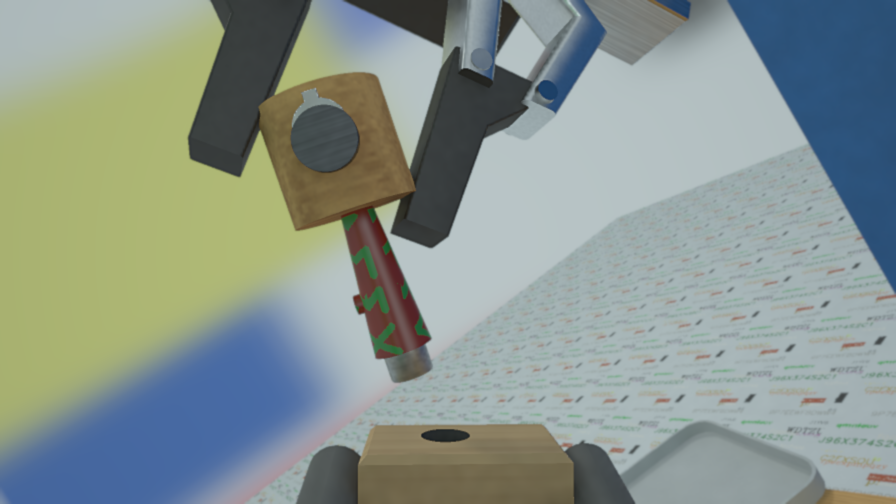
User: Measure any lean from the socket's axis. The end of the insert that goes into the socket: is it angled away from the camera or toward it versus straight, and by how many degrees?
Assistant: Away from the camera, 4°

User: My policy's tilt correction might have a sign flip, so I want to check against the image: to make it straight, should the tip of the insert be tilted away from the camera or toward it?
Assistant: The tip should be tilted toward the camera.

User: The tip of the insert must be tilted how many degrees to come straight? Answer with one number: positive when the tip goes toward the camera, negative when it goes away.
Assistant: +4°

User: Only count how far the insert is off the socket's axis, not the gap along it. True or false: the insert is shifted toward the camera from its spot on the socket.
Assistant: True

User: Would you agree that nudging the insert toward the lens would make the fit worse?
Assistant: Yes

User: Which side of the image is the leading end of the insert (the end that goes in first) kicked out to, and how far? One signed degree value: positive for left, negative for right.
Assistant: -19°

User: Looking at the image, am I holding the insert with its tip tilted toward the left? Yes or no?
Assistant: No

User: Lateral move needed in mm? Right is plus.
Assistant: 6.1 mm
